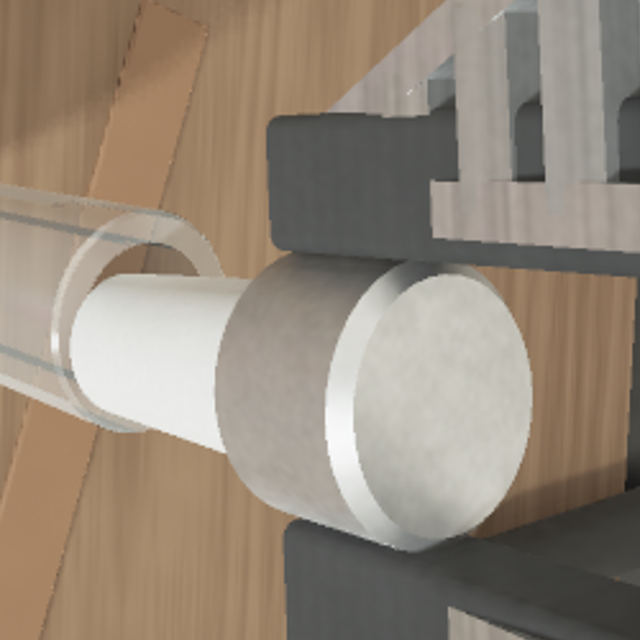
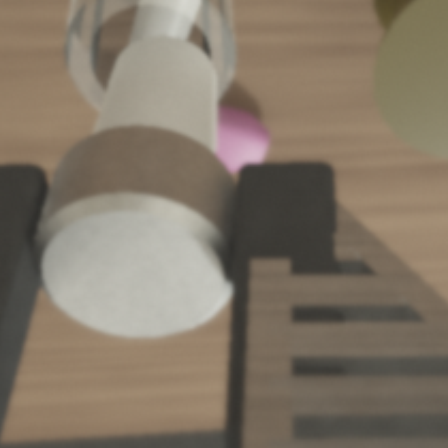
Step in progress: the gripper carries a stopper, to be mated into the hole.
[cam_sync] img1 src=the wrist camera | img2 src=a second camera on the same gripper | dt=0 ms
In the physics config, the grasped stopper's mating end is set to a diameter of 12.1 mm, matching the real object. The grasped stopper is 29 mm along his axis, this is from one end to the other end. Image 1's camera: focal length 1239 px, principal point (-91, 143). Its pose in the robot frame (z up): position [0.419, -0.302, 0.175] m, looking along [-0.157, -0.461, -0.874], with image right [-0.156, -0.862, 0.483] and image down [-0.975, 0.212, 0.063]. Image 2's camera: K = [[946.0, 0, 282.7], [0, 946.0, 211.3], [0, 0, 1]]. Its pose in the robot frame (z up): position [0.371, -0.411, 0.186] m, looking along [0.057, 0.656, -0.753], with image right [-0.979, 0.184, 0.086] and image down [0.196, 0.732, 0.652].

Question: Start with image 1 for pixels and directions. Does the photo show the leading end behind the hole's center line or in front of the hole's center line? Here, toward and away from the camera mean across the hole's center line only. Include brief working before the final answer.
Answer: Image 1: leading end at (127, 343), hole at (146, 322)
Image 2: leading end at (165, 80), hole at (150, 58)
Let g be the gap along the axis, d the offset away from image 1's camera, and s the offset downward in image 1
s ≈ 2.0 mm
In image 1 it looks -0.9 mm out along the axis: 0.66 g + 0.75 d - 0.01 s = -0.9
In image 2 it looks 2.1 mm out along the axis: 0.52 g - 0.83 d + 0.18 s = 2.1
Solving: g = 0.6 mm, d = -1.7 mm
Answer: in front
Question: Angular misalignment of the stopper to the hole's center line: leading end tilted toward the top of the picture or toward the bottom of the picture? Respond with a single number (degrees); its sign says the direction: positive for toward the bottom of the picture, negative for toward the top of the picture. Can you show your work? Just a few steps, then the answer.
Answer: Leading end at (127, 343)
20 mm back along its center line: (325, 382)
If it were straight, that would be at (328, 407)
The difference has a component of 23.6 px toward the top of the picture
At about 15.88 px/mm, that's 23.6 / 15.88 = 1.5 mm
Its rear end leans asin(1.5 / 20) = 4° that way, so its leading end points toward the bottom of the picture
Answer: 4
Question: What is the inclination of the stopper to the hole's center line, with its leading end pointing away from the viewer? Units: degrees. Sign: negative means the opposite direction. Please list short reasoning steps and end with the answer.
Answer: Leading end at (127, 343)
20 mm back along its center line: (325, 382)
If it were straight, that would be at (328, 407)
The difference has a component of 9.5 px toward the viewer
At about 10.98 px/mm, that's 9.5 / 10.98 = 0.9 mm
Its rear end leans asin(0.9 / 20) = 3° that way, so its leading end points away from the viewer
Answer: 3
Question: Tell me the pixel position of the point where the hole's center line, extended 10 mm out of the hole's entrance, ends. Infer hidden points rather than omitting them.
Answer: (236, 348)
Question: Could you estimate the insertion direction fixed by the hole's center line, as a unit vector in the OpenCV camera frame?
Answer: [-0.48, -0.06, 0.87]
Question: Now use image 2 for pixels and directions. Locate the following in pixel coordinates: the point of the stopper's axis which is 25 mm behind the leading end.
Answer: (138, 244)
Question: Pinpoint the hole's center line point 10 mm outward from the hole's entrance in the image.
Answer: (148, 113)
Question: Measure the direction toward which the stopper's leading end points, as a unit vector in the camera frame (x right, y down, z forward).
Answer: [0.00, -0.67, 0.74]
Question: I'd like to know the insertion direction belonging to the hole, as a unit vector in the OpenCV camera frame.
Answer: [-0.09, -0.65, 0.75]
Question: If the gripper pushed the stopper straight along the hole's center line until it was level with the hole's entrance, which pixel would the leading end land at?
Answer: (165, 77)
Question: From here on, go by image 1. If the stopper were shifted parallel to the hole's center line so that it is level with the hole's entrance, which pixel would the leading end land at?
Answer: (122, 341)
